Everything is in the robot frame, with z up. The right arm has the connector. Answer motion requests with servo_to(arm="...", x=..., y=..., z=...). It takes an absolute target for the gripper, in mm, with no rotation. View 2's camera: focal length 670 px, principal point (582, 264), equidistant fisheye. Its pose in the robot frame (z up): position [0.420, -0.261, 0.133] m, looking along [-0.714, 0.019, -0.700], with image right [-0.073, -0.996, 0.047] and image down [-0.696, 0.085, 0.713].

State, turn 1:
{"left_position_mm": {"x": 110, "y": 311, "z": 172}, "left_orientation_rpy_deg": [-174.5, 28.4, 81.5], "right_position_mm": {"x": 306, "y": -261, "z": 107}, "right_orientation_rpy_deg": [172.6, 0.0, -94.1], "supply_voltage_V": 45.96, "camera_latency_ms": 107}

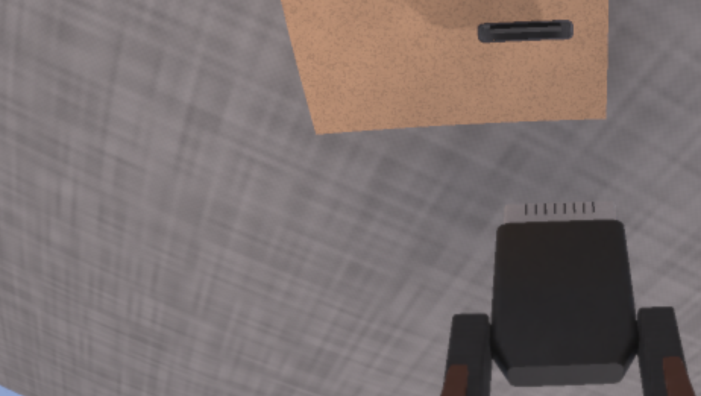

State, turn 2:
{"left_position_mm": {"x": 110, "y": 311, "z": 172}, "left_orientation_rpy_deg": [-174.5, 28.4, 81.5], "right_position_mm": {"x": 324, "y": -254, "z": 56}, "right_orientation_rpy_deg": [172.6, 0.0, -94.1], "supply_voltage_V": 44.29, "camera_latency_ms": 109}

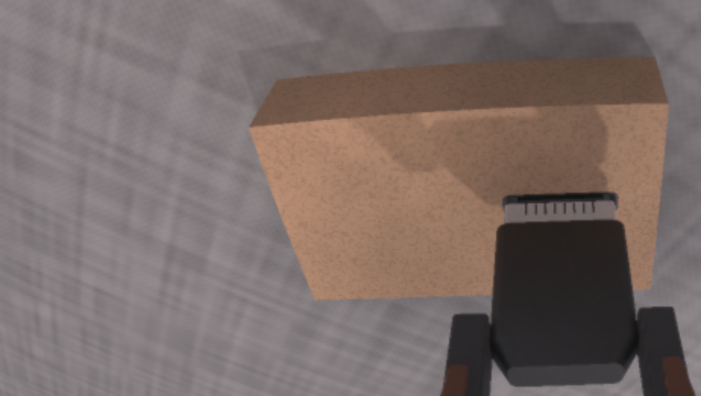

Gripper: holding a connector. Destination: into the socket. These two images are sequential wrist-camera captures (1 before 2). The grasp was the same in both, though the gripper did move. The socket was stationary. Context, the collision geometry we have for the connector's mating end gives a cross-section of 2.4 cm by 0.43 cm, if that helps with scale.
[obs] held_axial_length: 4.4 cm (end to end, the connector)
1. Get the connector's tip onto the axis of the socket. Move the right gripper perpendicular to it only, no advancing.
servo_to(arm="right", x=324, y=-254, z=56)
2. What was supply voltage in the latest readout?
44.29 V
